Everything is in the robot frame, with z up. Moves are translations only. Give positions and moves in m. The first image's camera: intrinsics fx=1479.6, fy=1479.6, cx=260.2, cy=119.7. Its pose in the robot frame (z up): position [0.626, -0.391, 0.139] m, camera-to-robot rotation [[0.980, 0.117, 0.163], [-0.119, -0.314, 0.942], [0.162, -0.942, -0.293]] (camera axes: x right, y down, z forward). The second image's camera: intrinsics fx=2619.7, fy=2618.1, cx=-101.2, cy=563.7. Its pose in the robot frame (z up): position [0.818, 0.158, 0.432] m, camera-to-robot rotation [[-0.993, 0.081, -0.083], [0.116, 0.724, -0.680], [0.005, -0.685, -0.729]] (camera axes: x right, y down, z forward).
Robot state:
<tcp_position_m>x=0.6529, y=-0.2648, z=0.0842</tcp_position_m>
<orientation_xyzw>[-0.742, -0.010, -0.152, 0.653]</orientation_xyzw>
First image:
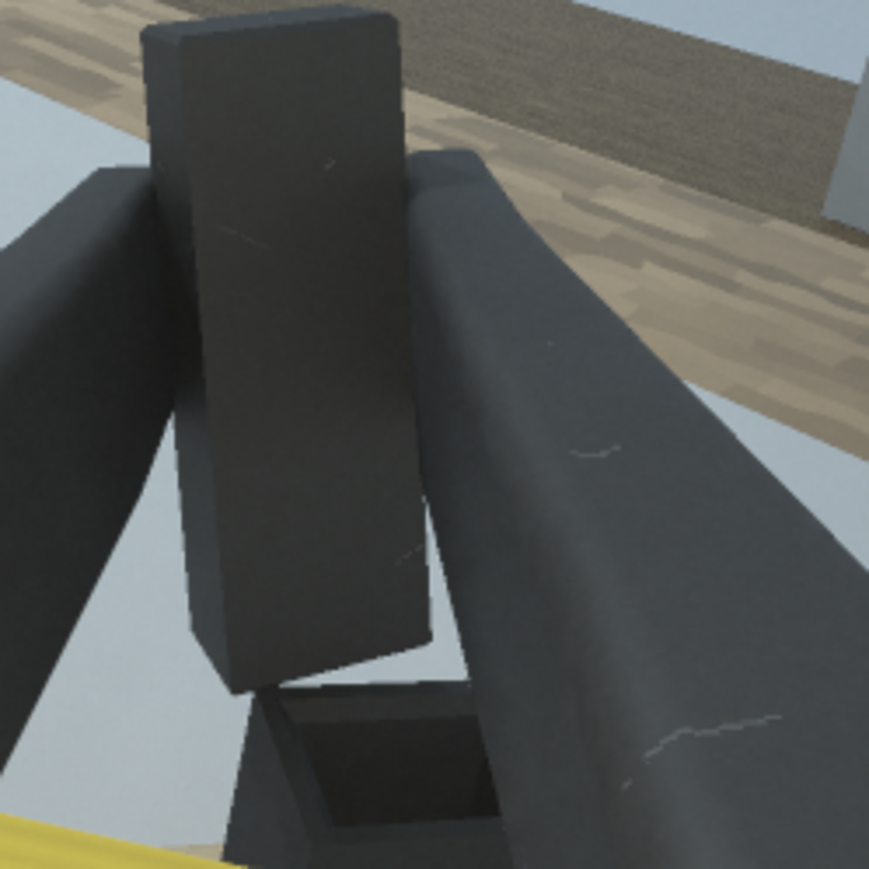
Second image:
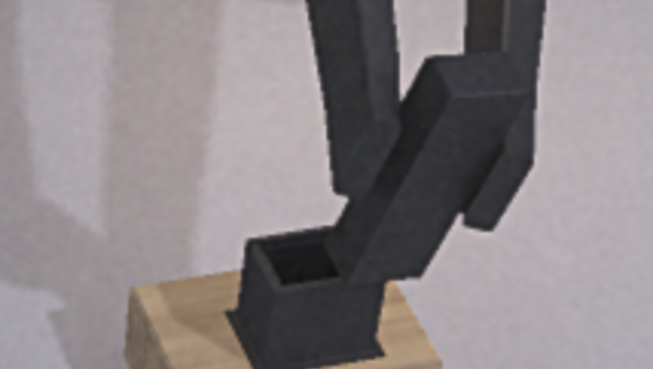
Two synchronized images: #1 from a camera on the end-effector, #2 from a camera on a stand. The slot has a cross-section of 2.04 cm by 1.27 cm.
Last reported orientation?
[-0.742, -0.010, -0.152, 0.653]
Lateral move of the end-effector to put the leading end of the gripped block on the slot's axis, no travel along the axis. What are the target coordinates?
x=0.6628, y=-0.2737, z=0.0842
